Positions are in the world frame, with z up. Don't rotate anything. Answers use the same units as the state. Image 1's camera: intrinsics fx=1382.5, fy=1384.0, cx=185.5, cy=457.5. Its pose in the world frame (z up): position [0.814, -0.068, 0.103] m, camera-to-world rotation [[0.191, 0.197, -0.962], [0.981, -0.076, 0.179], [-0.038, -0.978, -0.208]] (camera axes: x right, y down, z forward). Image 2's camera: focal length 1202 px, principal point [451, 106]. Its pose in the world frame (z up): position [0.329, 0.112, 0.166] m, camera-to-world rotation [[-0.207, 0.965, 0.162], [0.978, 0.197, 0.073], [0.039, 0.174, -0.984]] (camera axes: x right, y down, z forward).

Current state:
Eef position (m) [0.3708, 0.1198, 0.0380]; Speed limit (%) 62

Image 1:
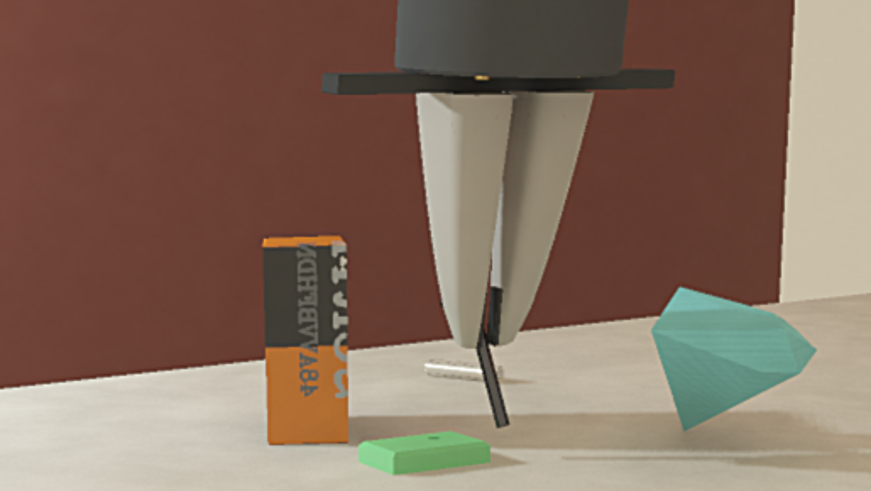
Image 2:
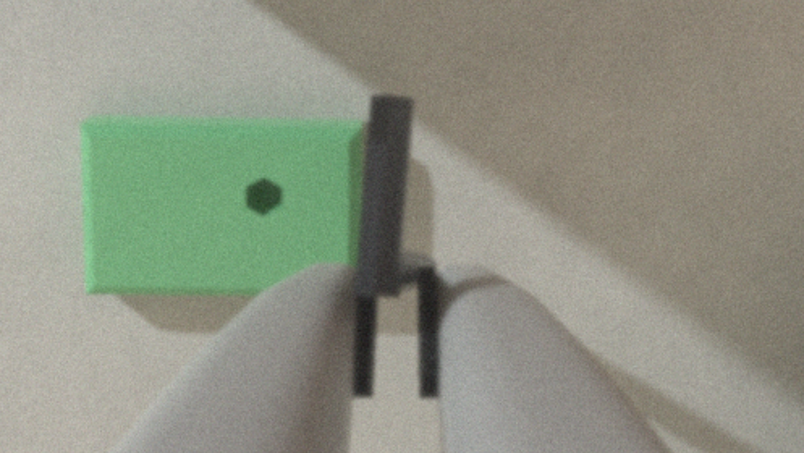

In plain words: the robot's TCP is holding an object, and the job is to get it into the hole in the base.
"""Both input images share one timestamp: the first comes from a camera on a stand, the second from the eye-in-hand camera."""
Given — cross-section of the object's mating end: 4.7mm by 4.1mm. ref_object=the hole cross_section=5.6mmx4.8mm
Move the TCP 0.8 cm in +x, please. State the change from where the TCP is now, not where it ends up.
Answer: [0.0080, 0.0000, 0.0000]
